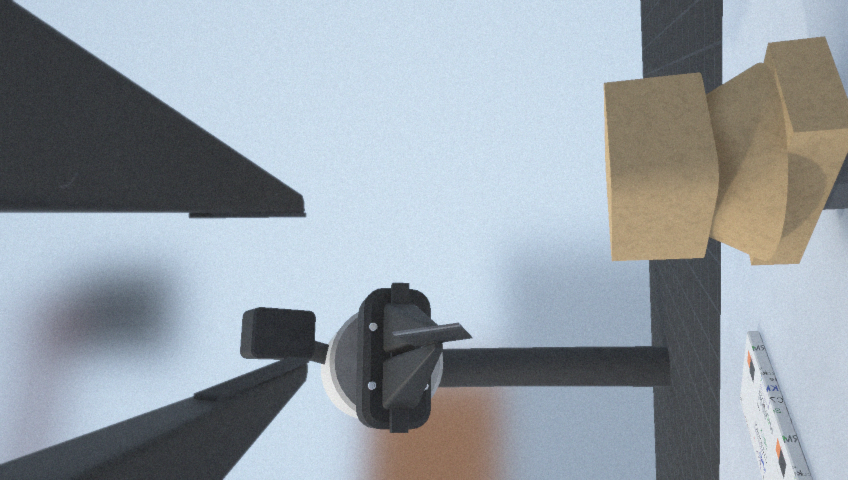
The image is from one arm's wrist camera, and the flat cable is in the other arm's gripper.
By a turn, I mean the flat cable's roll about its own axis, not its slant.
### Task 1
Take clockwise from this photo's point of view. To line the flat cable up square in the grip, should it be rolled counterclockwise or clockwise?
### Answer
Clockwise
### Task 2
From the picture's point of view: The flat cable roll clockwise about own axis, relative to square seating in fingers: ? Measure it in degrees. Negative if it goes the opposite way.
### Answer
-7
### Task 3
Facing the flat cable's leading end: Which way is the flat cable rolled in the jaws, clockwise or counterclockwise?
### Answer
Counterclockwise
